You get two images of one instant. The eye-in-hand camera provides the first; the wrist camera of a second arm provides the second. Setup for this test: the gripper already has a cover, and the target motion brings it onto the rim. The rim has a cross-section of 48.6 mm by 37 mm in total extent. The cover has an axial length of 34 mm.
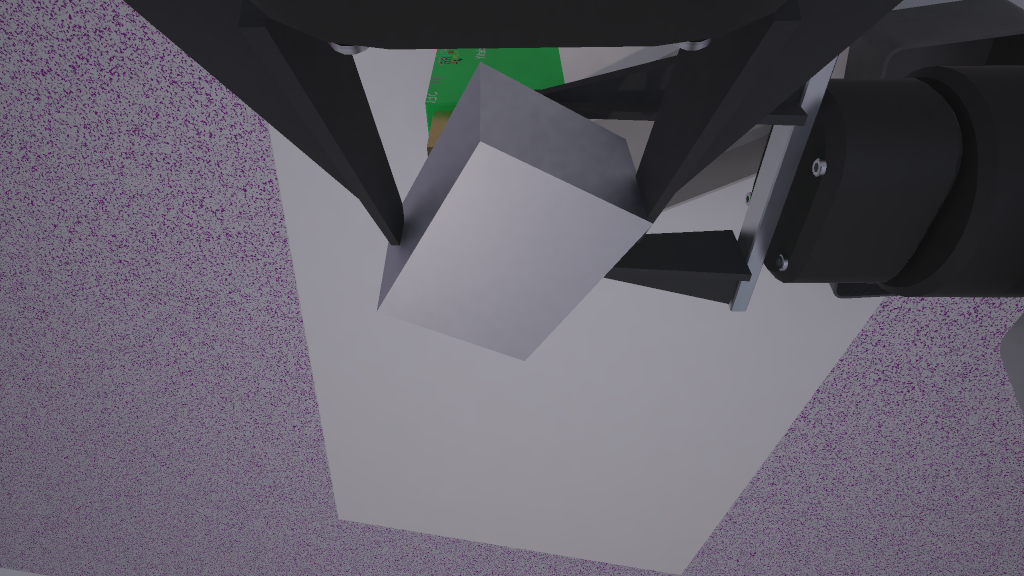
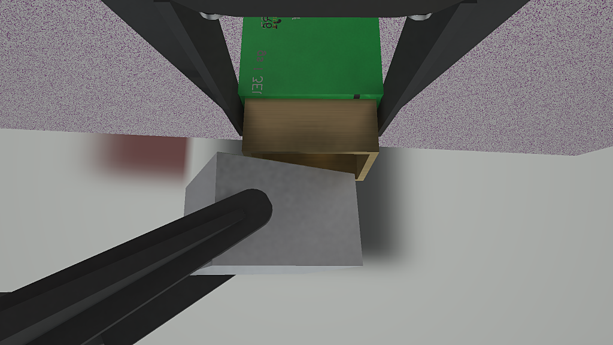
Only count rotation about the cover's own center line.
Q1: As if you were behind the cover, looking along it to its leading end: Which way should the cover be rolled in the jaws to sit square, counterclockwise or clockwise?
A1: Counterclockwise
